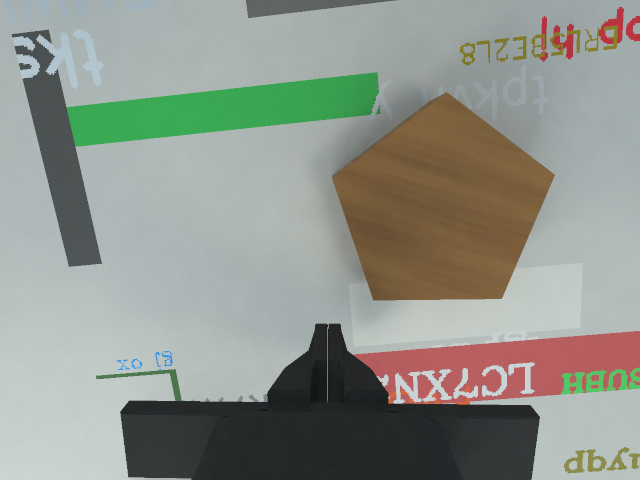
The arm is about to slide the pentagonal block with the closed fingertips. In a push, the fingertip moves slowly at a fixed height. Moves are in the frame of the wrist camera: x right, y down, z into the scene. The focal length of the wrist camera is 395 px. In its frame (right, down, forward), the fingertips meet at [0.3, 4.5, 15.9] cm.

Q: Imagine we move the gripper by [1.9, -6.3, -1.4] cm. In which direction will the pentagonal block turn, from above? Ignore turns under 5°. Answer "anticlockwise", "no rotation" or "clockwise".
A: clockwise
